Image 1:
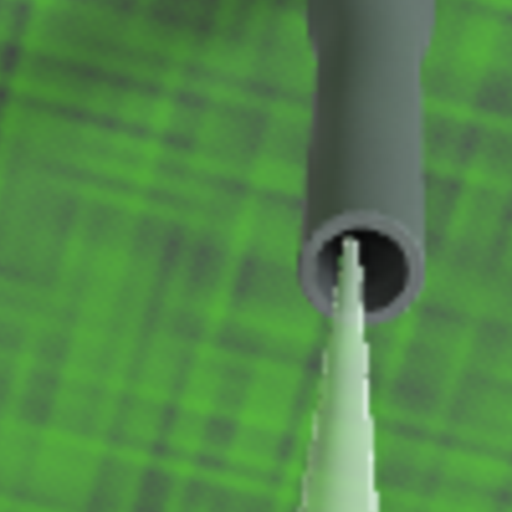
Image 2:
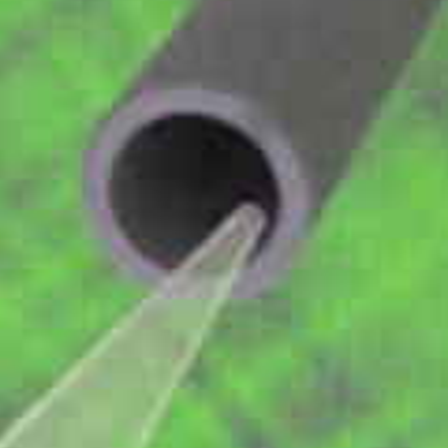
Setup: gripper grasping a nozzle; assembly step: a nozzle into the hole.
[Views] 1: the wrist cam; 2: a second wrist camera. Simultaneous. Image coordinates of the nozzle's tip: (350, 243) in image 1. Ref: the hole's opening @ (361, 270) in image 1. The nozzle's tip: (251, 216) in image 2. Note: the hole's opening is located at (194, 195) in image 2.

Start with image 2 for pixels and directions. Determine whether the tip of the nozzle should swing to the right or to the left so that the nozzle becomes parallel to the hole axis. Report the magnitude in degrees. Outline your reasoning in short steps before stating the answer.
Tip at (251, 216)
30 mm back along its center line: (116, 394)
If it were straight, that would be at (132, 407)
The difference has a component of 16.6 px to the left
At about 17.58 px/mm, that's 16.6 / 17.58 = 0.9 mm
Its tail end leans asin(0.9 / 30) = 2° that way, so its tip points to the right
So: left, 2°
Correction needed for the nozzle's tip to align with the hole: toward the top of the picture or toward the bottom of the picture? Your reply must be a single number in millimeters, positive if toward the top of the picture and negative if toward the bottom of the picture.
0.9
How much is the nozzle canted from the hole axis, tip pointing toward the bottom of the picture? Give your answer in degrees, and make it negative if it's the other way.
1
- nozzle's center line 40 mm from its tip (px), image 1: (340, 476)
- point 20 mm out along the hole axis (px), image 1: (357, 372)
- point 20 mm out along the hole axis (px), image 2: (113, 315)
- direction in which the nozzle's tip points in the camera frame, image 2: [0.33, -0.33, 0.88]
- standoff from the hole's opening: 0.2 mm
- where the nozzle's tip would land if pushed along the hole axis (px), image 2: (252, 215)
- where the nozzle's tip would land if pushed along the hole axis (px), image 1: (350, 242)
